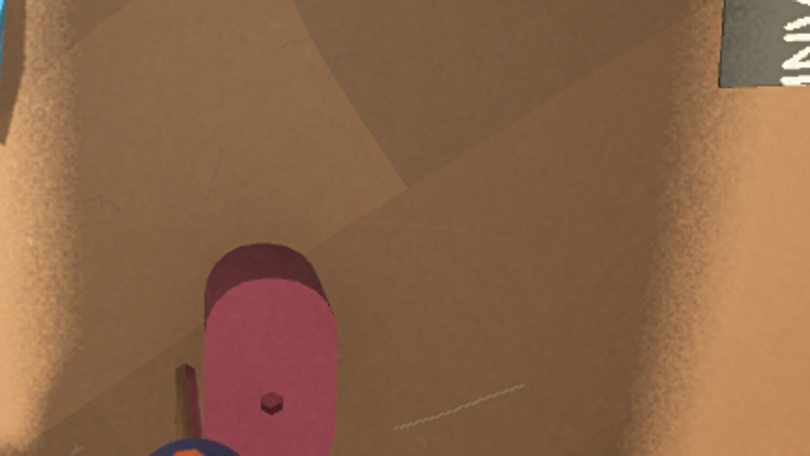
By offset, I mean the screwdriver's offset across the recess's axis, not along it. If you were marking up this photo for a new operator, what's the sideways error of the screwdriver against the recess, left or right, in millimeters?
Left, 13 mm

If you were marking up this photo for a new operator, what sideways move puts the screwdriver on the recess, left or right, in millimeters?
Right, 13 mm

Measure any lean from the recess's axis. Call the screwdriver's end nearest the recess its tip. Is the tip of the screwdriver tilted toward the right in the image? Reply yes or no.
no

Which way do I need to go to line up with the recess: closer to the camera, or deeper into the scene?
Deeper into the scene.
